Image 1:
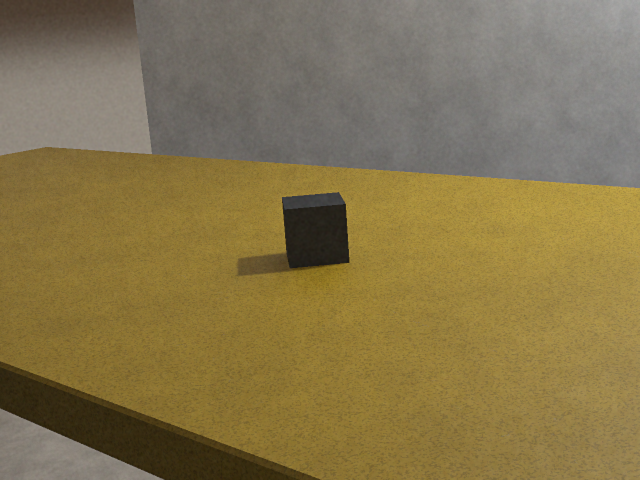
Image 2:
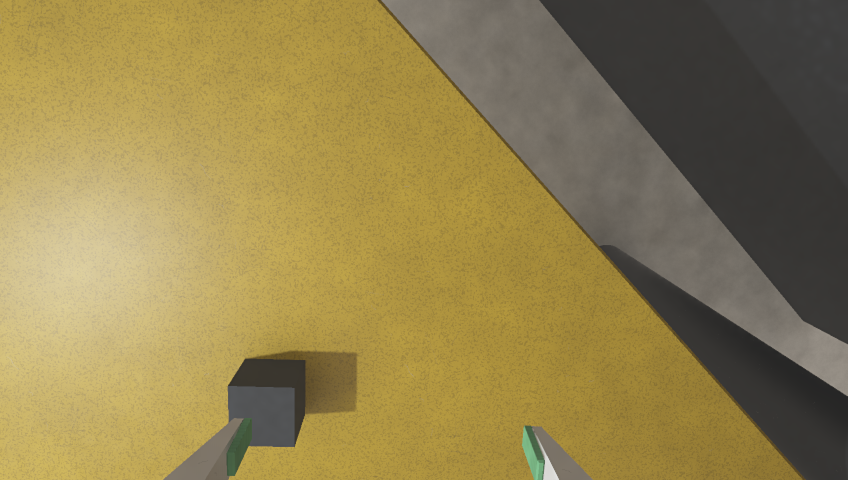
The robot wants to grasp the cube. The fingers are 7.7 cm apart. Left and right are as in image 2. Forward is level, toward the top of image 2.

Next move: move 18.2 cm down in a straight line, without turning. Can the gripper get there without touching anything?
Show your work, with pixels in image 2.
Path of the gripper's tip: (388, 431) to (396, 265)
Height above the table: 23.2 cm to 5.0 cm
Nothing is in the way.
Answer: Yes
